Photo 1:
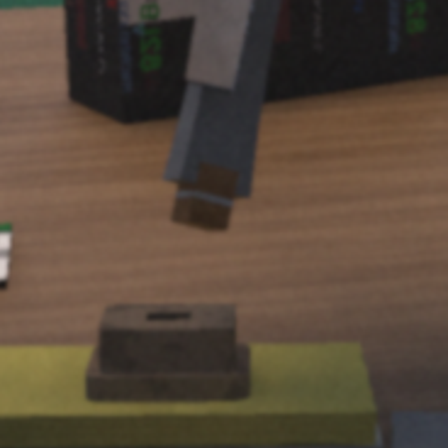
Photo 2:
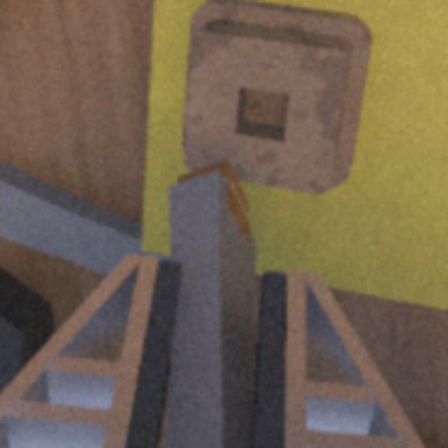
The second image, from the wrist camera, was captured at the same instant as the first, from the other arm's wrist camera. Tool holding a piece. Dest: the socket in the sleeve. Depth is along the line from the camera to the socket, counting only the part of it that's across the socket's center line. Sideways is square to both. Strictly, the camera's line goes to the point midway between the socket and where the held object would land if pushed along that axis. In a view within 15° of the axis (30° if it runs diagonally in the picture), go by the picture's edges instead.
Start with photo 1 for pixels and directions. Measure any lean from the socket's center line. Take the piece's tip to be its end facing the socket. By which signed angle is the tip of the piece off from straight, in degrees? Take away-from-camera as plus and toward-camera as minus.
-15°

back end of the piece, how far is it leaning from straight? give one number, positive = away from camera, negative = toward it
+15°

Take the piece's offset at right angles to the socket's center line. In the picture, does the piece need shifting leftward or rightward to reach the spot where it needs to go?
It needs shifting leftward.

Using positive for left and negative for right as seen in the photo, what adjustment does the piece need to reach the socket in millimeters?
+4 mm

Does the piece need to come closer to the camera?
No.

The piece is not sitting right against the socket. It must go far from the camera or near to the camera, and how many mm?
Far from the camera, by 3 mm.

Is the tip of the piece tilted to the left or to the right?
The tip is tilted to the left.
